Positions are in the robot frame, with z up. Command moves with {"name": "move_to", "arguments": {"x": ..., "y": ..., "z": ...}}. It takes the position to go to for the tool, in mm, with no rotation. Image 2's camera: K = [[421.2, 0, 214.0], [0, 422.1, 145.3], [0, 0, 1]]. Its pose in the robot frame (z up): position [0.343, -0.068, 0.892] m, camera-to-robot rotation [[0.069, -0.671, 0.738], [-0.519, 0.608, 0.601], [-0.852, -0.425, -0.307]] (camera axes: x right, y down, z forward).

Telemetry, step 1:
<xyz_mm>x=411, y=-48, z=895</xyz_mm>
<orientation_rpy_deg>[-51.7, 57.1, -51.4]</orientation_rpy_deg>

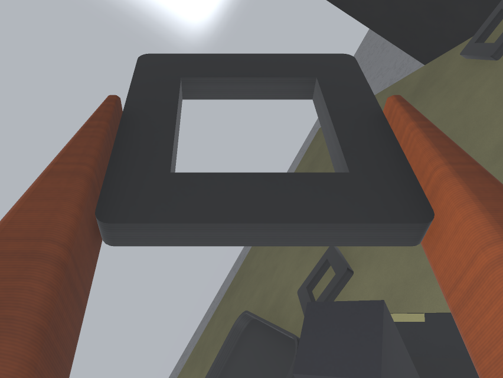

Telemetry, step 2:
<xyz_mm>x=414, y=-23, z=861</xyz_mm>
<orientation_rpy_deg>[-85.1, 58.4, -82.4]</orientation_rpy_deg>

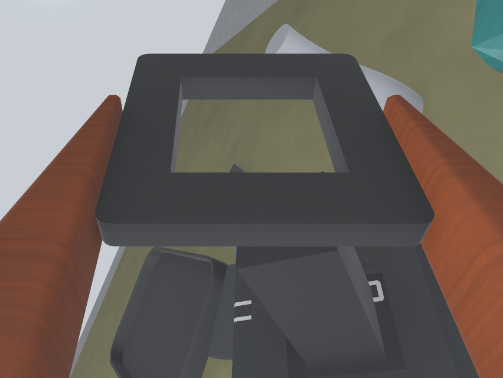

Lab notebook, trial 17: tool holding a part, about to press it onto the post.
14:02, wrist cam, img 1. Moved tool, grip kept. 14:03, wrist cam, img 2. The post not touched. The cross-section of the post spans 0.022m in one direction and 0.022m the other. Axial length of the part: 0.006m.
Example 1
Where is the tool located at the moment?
x=414, y=-23, z=861
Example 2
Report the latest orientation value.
[-85.1, 58.4, -82.4]
